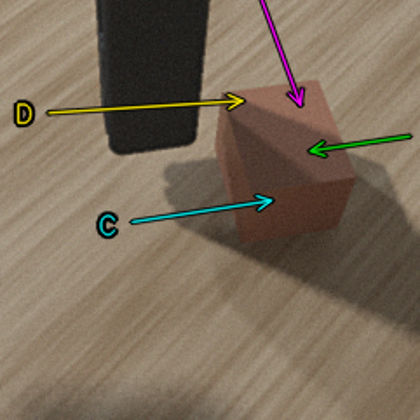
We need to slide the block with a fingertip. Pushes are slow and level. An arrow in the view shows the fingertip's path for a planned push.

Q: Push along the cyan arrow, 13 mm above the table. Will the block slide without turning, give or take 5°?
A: No.
